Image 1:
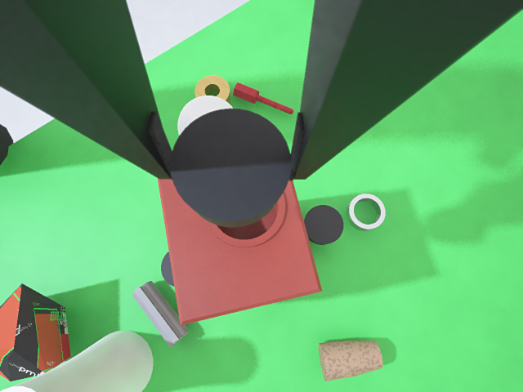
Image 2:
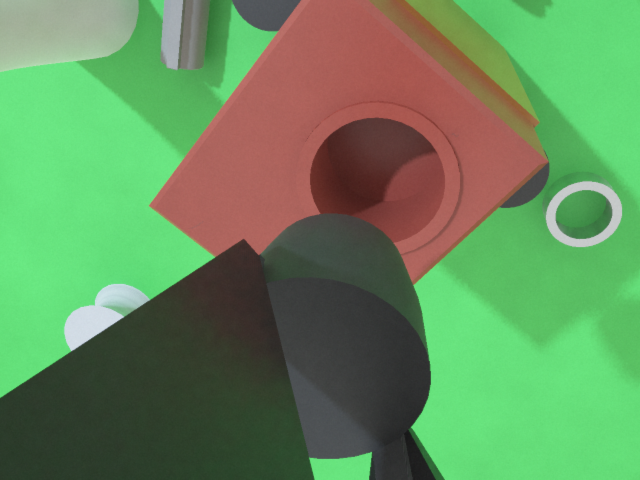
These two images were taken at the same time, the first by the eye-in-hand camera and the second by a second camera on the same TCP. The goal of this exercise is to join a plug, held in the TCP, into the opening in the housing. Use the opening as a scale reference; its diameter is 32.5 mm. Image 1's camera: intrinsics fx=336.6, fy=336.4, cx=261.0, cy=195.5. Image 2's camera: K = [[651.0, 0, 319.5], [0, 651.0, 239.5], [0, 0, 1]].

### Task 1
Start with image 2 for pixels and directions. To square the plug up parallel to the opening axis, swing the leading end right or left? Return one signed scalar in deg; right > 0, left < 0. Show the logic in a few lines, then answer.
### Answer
Leading end at (334, 277)
20 mm back along its center line: (321, 342)
If it were straight, that would be at (316, 340)
The difference has a component of 6.3 px right
At about 6.36 px/mm, that's 6.3 / 6.36 = 1.0 mm
Its tail end leans asin(1.0 / 20) = 3° that way, so its leading end points left
Answer: 3

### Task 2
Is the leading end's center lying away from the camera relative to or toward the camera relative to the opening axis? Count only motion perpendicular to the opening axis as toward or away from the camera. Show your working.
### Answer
Image 2: leading end at (334, 277), opening at (376, 183)
Image 1: leading end at (235, 191), opening at (244, 206)
Let g be the gap along the axis, d the offset away from image 2's camera, and s the offset to the right in image 2
s ≈ -3.4 mm
In image 2 it looks 18.5 mm out along the axis: 0.37 g + 0.93 d + 0.03 s = 18.5
In image 1 it looks 6.1 mm out along the axis: 0.23 g - 0.88 d + 0.41 s = 6.1
Solving: g = 43.3 mm, d = 2.8 mm
Answer: away
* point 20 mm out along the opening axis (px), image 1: (241, 195)
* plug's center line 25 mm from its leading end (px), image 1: (231, 165)
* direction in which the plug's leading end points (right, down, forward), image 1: [-0.04, 0.27, 0.96]
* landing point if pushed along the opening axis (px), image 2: (360, 190)
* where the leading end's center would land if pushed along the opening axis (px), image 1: (242, 214)
